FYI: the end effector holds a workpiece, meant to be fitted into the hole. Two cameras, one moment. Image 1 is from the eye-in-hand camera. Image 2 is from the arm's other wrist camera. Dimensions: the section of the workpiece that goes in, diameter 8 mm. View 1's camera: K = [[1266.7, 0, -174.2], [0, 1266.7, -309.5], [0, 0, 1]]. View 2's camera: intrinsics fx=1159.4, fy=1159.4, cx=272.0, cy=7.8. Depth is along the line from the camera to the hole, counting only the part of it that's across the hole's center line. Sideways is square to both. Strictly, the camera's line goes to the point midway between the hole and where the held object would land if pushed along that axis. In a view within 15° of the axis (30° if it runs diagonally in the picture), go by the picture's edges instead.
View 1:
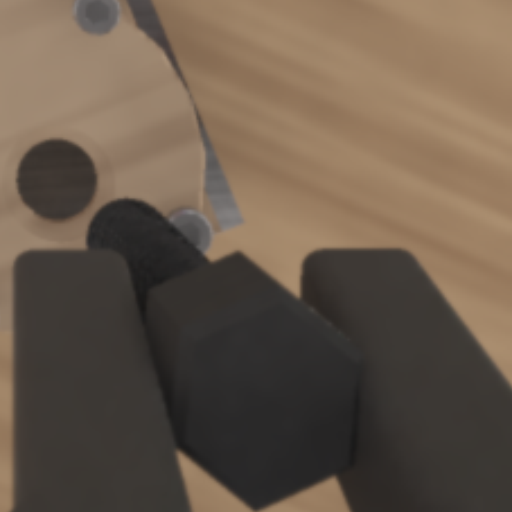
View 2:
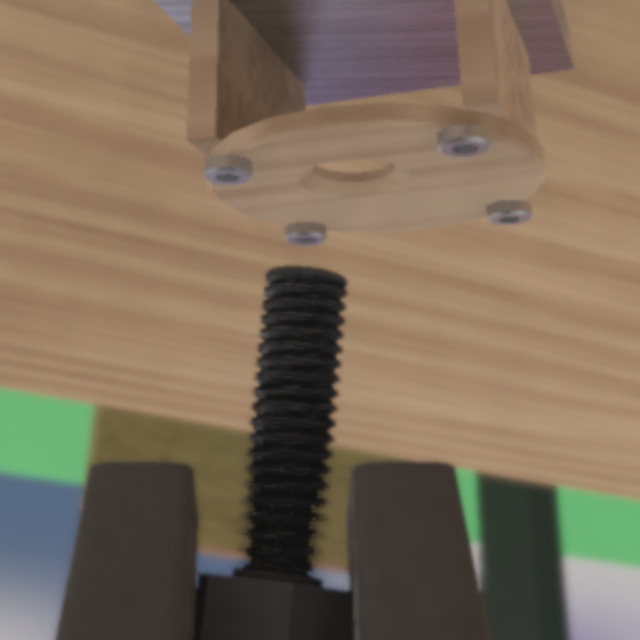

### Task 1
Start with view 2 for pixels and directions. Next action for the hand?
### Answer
Tilt the workpiece's tail end 6° right, pivoting on its tip. Shift the workpiece 4.8 mm right and 2.6 mm to the far side. Then push it straight in.
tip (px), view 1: x=126, y=240
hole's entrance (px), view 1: x=58, y=183
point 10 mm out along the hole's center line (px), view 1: x=71, y=214
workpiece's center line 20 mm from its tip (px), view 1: x=201, y=323
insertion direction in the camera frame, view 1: [0.06, 0.11, 0.99]
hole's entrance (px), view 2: x=354, y=178
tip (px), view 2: x=307, y=276
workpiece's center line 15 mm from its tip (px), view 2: x=290, y=446
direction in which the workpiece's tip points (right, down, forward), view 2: [0.11, -0.89, 0.45]
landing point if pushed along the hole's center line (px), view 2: x=305, y=171
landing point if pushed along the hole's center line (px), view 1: x=109, y=207
